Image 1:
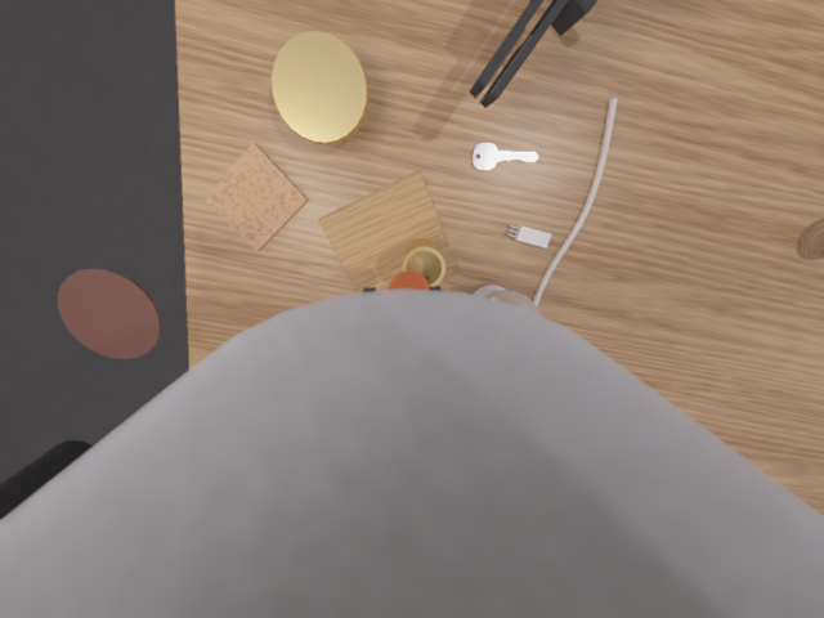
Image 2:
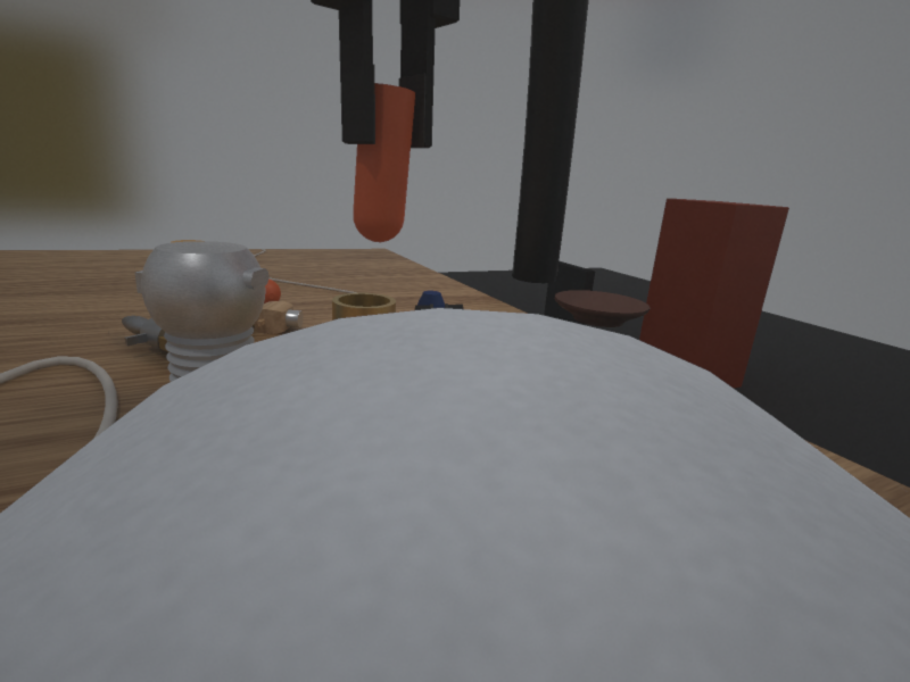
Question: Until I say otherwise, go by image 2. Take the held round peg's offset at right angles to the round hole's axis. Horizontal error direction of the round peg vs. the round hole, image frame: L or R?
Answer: R

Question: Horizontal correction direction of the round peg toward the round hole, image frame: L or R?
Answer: L

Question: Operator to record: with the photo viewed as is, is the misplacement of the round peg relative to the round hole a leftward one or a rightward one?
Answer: Rightward

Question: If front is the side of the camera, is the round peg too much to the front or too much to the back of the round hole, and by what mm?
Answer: Too much to the back, 9.5 mm.

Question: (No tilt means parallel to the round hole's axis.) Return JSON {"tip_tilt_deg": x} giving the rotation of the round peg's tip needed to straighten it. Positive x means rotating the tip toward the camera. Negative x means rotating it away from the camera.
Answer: {"tip_tilt_deg": -2}

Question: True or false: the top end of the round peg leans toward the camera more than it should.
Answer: False

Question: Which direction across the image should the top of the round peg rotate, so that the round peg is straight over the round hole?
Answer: Left
